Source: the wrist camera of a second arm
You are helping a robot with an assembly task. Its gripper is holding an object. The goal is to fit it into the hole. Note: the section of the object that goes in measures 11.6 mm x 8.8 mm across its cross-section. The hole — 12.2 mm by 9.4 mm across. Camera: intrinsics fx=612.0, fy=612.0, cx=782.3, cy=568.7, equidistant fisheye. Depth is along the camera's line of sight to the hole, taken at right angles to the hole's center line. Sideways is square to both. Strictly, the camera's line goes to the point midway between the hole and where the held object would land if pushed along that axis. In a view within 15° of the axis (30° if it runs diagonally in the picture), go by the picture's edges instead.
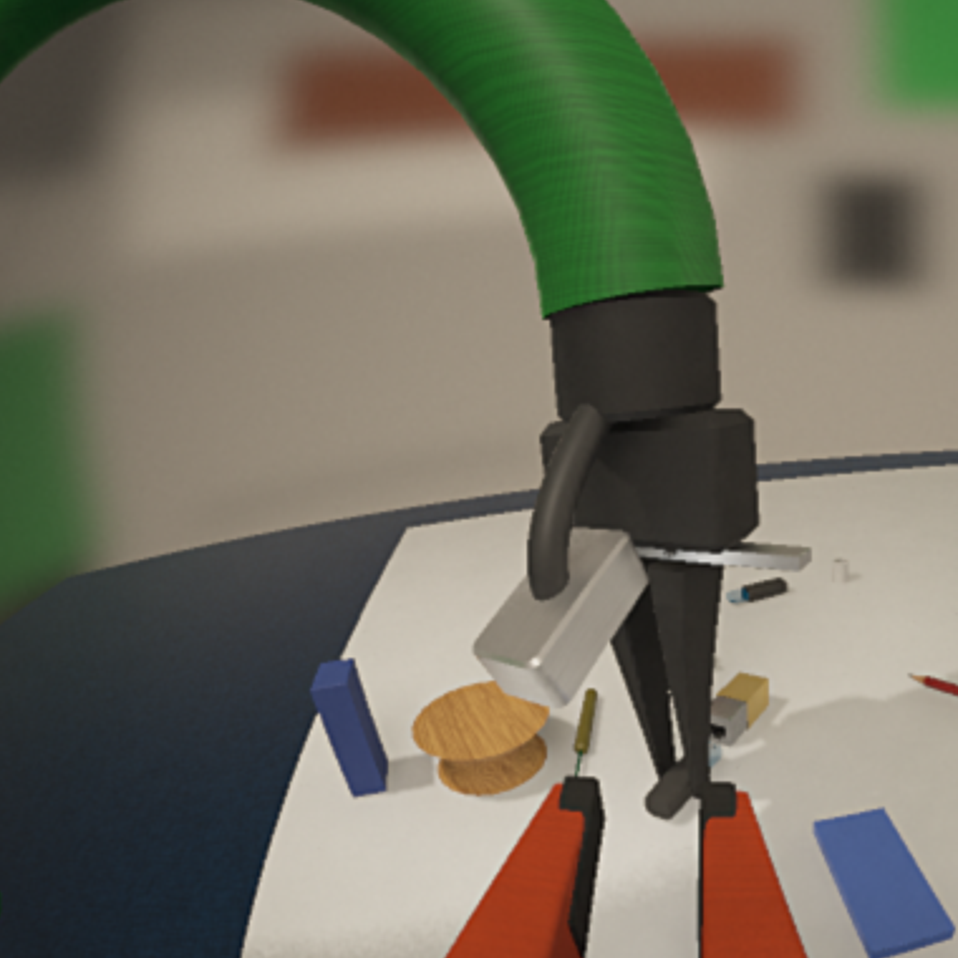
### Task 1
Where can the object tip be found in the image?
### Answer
[712, 748]
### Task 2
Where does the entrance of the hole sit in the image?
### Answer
[715, 729]
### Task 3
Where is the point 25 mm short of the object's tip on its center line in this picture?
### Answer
[687, 775]
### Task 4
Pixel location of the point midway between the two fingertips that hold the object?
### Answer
[685, 788]
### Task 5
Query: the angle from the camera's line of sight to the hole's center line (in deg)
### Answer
45 deg
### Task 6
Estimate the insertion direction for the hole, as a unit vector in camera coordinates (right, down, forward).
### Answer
[0.39, -0.31, 0.87]
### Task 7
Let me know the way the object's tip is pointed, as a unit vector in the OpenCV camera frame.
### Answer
[0.39, -0.31, 0.87]
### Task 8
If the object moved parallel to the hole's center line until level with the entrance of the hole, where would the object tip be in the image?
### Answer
[724, 733]
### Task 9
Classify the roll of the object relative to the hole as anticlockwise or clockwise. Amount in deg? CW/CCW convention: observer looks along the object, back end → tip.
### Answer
Hard to tell from this view: probably between 13 deg clockwise and 27 deg anticlockwise. A closer look or another angle would help.
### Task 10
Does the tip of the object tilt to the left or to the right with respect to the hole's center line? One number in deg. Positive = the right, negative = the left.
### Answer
0
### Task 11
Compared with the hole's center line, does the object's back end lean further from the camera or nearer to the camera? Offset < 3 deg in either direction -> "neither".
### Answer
neither
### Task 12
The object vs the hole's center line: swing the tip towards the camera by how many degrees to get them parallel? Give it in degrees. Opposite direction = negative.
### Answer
0
